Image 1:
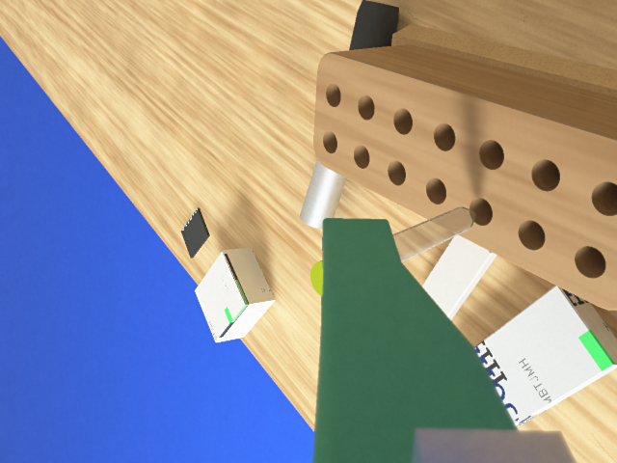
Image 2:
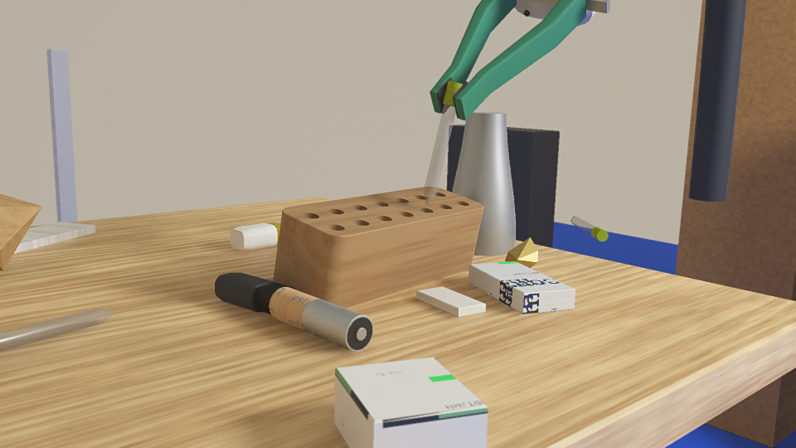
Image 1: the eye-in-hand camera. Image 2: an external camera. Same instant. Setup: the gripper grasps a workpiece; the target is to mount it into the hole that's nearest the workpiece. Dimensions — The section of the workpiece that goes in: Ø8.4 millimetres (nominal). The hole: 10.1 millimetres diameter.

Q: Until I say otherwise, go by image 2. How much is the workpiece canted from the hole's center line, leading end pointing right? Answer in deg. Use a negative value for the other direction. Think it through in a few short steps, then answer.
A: Leading end at (426, 204)
50 mm back along its center line: (444, 128)
If it were straight, that would be at (441, 129)
The difference has a component of 3.3 px right
At about 1.57 px/mm, that's 3.3 / 1.57 = 2.1 mm
Its back end leans asin(2.1 / 50) = 2° that way, so its leading end points left
Answer: -2
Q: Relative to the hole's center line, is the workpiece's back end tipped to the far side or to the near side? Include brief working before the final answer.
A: If it were straight, the workpiece would be seen about 74° from end-on
It's seen about 86° from end-on
Its back end leans 86 - 74 = 12° to the far side, so its leading end points to the near side
Answer: far side
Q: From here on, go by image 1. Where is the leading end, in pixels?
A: (472, 214)
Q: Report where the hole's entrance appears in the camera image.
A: (480, 211)
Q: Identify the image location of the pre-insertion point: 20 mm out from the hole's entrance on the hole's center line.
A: (441, 224)
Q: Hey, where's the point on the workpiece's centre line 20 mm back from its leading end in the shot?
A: (443, 227)
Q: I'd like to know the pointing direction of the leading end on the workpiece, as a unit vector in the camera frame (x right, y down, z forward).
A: [0.66, -0.23, 0.72]
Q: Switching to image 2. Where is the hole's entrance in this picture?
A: (425, 210)
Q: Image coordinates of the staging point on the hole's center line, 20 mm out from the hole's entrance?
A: (431, 181)
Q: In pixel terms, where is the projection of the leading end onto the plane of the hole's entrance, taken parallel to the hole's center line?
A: (425, 210)
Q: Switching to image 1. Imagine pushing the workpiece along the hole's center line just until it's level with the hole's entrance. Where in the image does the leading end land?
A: (480, 211)
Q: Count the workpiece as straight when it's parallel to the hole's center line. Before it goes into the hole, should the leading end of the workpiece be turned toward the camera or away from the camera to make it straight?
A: toward
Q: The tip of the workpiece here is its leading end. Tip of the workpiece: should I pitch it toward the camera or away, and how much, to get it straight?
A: Toward, 12°
